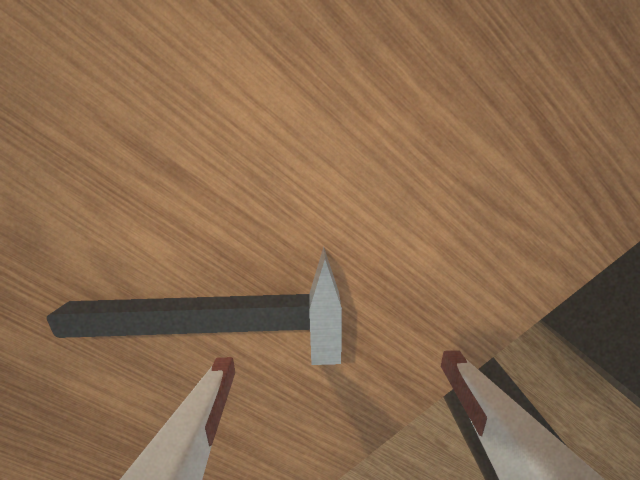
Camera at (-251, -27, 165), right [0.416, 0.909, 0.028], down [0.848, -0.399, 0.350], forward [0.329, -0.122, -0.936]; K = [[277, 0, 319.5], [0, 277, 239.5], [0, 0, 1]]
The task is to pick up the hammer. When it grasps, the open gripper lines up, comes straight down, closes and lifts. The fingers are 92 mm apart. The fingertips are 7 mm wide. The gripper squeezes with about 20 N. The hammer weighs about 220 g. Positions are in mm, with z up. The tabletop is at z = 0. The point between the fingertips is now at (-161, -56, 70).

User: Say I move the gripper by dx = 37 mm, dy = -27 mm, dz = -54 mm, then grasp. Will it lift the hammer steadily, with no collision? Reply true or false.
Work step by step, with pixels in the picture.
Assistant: Open fingertips: (249, 355) and (384, 351)
Their height above the table: 15 mm
Way in: clear.
The fingers overlap it by 5 mm from their tips.
Width at the pads: 20 mm
Once gripped, the pads press on it head-on.
Weight: about 220 g
Center of mass: (308, 316), 29 mm horizontally from the middle of where it's gripped
The pads can hold that.
Answer: true

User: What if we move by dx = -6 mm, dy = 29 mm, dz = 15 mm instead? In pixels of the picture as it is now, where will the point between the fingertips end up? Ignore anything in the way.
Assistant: (408, 353)
